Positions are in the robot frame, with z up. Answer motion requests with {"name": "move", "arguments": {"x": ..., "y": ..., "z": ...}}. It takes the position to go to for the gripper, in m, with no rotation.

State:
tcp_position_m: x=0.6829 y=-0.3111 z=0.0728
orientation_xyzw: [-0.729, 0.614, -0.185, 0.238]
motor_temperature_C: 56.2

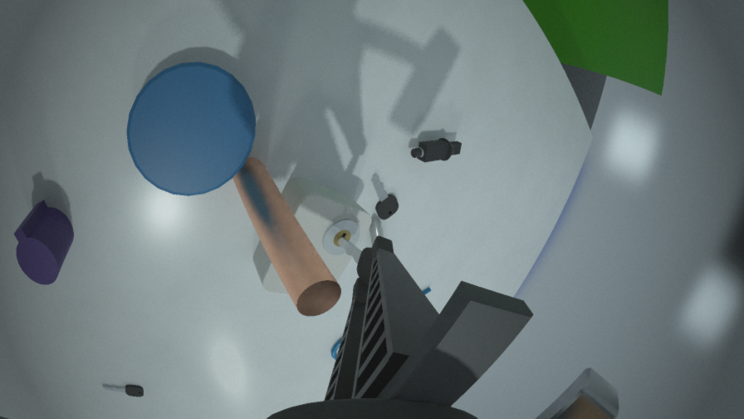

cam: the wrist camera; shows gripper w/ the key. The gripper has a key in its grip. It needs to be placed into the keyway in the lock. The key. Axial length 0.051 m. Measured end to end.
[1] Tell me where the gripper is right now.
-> x=0.6829 y=-0.3111 z=0.0728
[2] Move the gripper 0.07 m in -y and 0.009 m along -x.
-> {"name": "move", "arguments": {"x": 0.6739, "y": -0.3811, "z": 0.0728}}
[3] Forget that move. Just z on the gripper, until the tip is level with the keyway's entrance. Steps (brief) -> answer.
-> Now at x=0.6829 y=-0.3111 z=0.0728
Move by x=0.0000 y=0.0000 z=-0.0014
x: 0.6829 + 0.0000 = 0.6829
y: -0.3111 + 0.0000 = -0.3111
z: 0.0728 - 0.0014 = 0.0714
=> {"name": "move", "arguments": {"x": 0.6829, "y": -0.3111, "z": 0.0714}}
